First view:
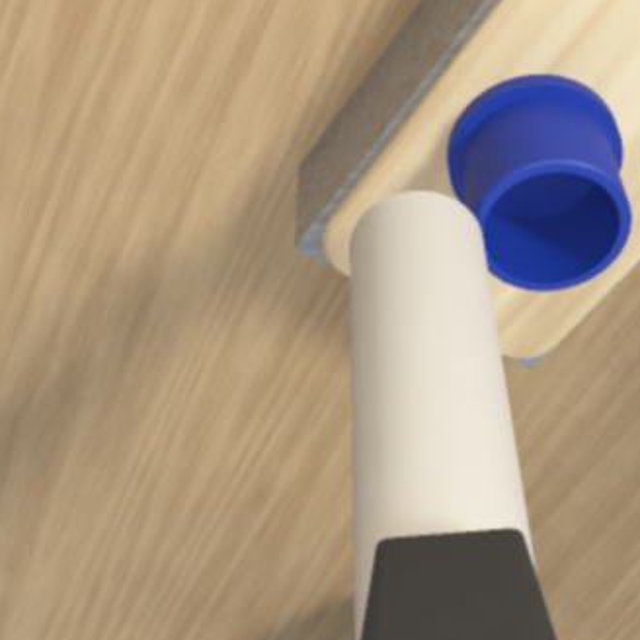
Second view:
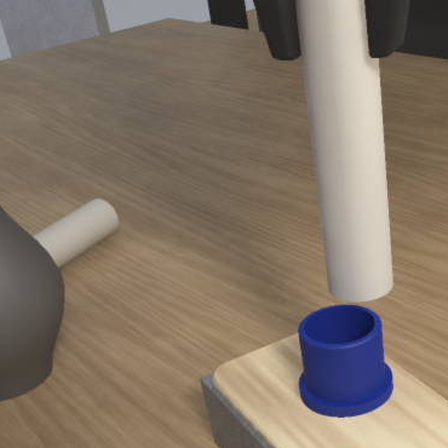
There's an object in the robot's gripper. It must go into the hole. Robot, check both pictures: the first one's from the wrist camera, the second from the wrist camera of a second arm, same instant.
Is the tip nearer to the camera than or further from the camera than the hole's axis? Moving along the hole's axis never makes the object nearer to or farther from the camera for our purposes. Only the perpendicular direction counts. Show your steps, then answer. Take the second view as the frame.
The second view: tip at (360, 285), hole at (339, 324)
The first view: tip at (416, 246), hole at (551, 229)
Let g be the gap along the axis, d the offset away from the second view's camera, and s the offset to the right in the second view
s ≈ 7.0 mm
In the second view it looks 10.7 mm out along the axis: 0.86 g + 0.51 d - 0.01 s = 10.7
In the first view it looks -19.1 mm across the axis (right is positive): -0.98 d - 0.17 s = -19.1
Solving: g = 1.7 mm, d = 18.3 mm
=> further
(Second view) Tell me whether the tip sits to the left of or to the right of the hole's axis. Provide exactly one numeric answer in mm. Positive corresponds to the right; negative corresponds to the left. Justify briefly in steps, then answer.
Tip at (360, 285), hole at (339, 324)
Gap along the axis ≈ 1.6 mm
Pushed straight in, it lands at (361, 290)
Its miss has a component of 24.9 px to the right
Scale that way ≈ 3.53 px/mm
Offset = 24.9 / 3.53 = 7.1 mm
=> 7.1
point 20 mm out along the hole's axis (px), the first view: (572, 317)
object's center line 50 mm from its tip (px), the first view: (438, 510)
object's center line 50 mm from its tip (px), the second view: (345, 115)
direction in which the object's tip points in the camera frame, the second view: [0.10, 0.83, 0.55]
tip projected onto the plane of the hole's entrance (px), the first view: (415, 240)
